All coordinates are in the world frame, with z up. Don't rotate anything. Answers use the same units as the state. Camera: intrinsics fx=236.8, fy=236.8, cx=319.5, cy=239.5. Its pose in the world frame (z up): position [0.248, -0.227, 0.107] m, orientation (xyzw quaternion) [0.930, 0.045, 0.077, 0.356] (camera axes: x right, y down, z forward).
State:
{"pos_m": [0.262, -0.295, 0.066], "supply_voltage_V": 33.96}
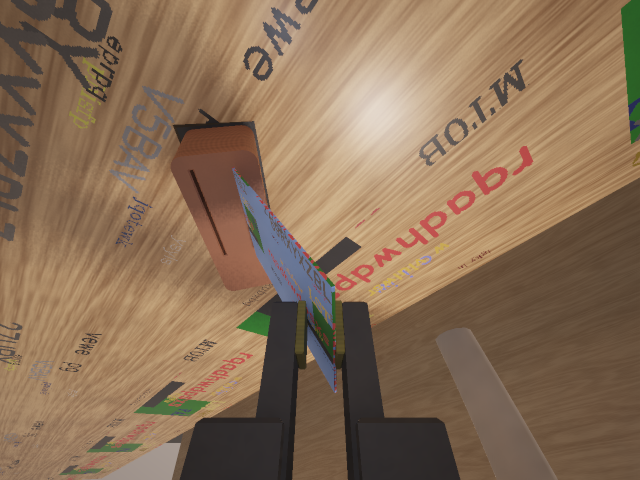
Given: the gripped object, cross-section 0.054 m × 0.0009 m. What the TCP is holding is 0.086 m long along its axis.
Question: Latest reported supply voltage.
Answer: 33.96 V

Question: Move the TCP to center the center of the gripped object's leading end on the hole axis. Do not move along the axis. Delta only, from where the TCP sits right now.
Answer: [-0.018, -0.003, 0.003]
